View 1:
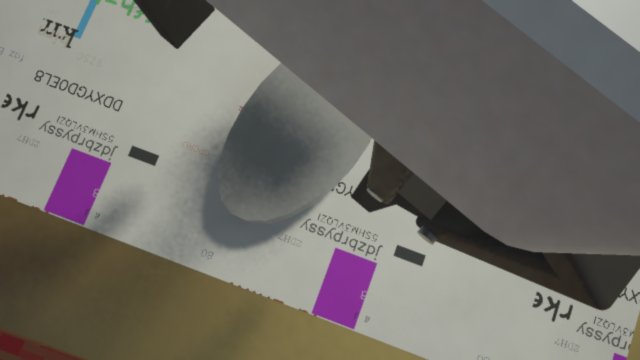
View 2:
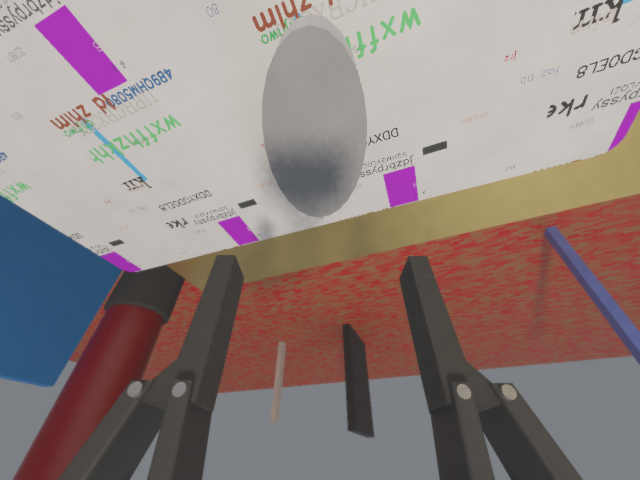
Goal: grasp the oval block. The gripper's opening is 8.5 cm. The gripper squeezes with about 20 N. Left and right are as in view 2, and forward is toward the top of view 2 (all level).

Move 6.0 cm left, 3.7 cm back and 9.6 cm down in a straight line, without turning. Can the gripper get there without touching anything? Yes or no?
No
